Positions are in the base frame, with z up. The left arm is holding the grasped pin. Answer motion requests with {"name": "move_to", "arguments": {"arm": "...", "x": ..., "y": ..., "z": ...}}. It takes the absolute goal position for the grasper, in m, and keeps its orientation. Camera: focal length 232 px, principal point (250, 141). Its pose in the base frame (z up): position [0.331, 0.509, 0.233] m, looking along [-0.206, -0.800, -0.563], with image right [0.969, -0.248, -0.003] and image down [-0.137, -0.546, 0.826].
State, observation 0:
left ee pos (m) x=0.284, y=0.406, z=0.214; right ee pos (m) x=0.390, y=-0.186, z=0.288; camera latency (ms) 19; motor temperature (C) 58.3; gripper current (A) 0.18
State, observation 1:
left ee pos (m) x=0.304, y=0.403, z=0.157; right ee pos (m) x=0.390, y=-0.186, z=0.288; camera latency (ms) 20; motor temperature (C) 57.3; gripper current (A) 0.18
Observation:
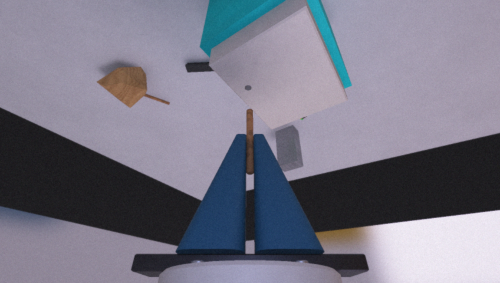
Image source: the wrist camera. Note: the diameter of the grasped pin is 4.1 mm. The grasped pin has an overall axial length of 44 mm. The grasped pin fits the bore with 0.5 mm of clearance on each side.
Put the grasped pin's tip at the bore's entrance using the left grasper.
{"name": "move_to", "arguments": {"arm": "left", "x": 0.302, "y": 0.399, "z": 0.131}}

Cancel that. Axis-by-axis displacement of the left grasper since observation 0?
x=0.020, y=-0.003, z=-0.057
